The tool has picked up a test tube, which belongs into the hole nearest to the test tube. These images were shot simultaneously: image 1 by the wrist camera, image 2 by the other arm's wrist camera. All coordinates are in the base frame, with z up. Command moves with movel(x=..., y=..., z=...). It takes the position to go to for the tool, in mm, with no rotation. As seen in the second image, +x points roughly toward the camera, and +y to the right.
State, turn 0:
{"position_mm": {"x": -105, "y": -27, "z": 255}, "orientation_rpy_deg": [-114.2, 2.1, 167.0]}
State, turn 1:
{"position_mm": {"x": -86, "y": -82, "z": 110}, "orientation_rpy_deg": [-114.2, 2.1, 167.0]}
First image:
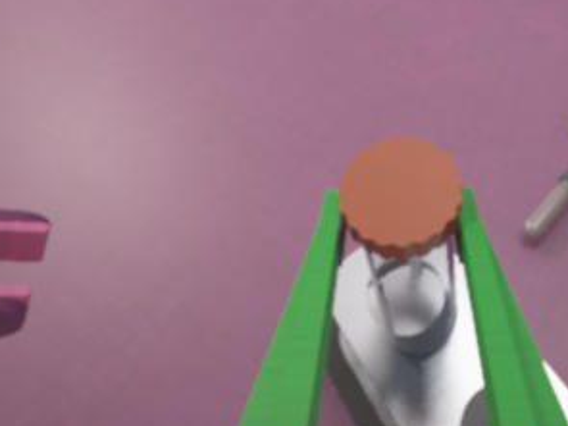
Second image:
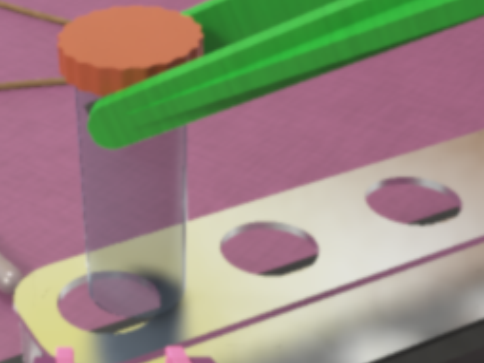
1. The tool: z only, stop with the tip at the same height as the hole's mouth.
movel(x=-86, y=-82, z=109)
